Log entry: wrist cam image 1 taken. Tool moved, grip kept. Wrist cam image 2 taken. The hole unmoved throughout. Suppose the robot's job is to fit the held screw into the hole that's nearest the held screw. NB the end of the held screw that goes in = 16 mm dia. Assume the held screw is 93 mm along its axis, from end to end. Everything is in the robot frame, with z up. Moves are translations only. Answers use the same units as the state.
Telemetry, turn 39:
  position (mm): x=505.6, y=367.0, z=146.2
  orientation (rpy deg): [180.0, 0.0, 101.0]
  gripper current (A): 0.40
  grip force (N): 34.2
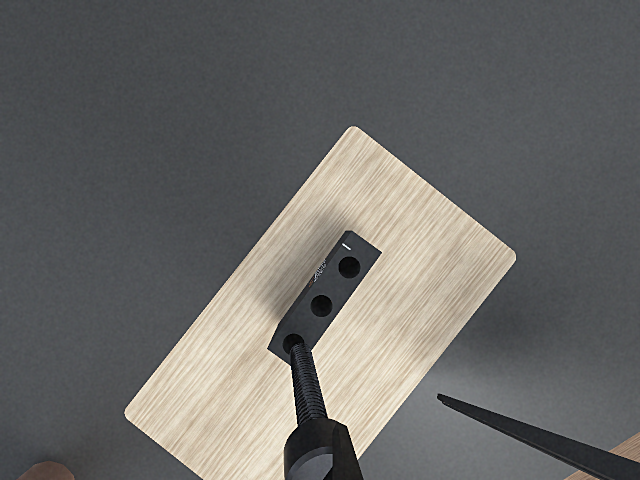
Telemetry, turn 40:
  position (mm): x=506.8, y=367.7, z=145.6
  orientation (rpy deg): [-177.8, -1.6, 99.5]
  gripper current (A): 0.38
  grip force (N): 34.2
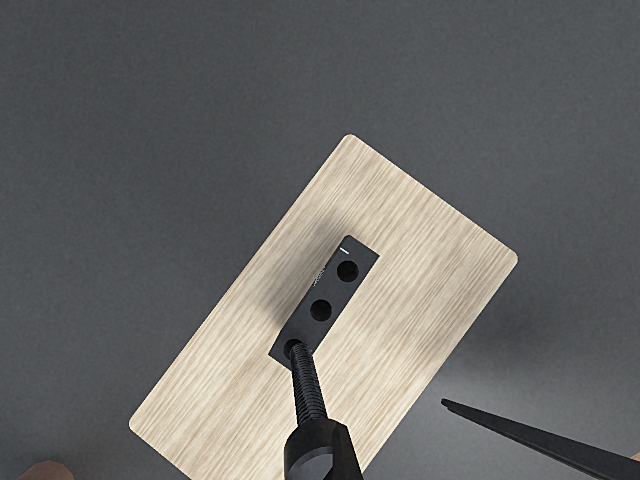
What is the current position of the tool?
x=506.8, y=367.7, z=145.6
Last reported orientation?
[-177.8, -1.6, 99.5]
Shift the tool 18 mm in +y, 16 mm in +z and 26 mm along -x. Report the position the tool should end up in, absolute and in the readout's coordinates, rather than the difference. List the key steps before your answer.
Now at x=506.8, y=367.7, z=145.6
Move by x=-26.0, y=18.0, z=16.0
x: 506.8 - 26.0 = 480.8
y: 367.7 + 18.0 = 385.7
z: 145.6 + 16.0 = 161.6
=> x=480.8, y=385.7, z=161.6
